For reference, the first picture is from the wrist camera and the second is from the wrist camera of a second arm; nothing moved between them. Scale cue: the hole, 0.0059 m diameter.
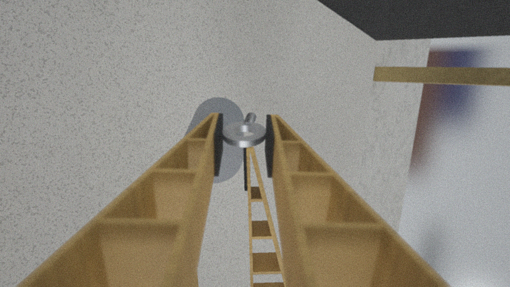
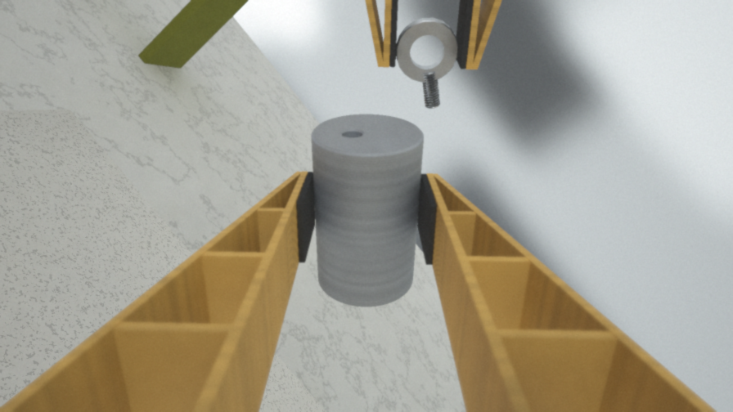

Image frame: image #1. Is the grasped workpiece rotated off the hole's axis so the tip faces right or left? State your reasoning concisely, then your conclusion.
Tip at (251, 116)
20 mm back along its center line: (243, 136)
If it were straight, that would be at (252, 132)
The difference has a component of 8.1 px left
At about 2.42 px/mm, that's 8.1 / 2.42 = 3.3 mm
Its rear end leans asin(3.3 / 20) = 9° that way, so its tip points right
Answer: Right
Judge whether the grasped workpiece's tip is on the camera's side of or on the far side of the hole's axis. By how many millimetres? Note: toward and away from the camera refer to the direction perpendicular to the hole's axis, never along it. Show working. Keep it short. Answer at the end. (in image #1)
Image #1: tip at (251, 116), hole at (202, 158)
Image #2: tip at (432, 105), hole at (352, 133)
Let g be the gap along the axis, d the offset away from image #1's camera, and s the offset to the right in image #1
s ≈ 20.2 mm
In image #1 it looks -24.7 mm out along the axis: 0.45 g + 0.88 d - 0.12 s = -24.7
In image #2 it looks 8.7 mm out along the axis: 0.93 g - 0.35 d - 0.08 s = 8.7
Solving: g = 1.3 mm, d = -26.0 mm
Answer: Camera's side, 26.0 mm
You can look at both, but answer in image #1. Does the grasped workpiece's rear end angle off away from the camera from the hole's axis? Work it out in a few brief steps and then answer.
If it were straight, the grasped workpiece would be seen about 19° from end-on
It's seen about 27° from end-on
Its rear end leans 27 - 19 = 8° away from the camera, so its tip points towards the camera
Answer: Yes
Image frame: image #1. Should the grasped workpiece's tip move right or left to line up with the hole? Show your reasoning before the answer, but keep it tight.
Tip at (251, 116), hole at (202, 158)
Gap along the axis ≈ 1.3 mm
Pushed straight in, it lands at (251, 115)
Its miss has a component of 42.0 px right
Scale that way ≈ 2.08 px/mm
Offset = 42.0 / 2.08 = 20.2 mm
Answer: Left
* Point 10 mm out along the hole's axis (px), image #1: (199, 168)
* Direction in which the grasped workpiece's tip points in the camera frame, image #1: [0.17, -0.48, 0.86]
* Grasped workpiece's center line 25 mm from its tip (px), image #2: (423, 25)
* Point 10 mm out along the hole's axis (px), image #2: (352, 98)
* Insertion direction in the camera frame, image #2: [-0.01, 0.87, 0.50]
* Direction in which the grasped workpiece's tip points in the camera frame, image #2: [0.18, 0.80, 0.57]
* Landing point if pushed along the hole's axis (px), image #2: (432, 109)
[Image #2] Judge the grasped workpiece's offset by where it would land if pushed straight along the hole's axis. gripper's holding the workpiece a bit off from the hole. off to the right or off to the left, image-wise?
to the right
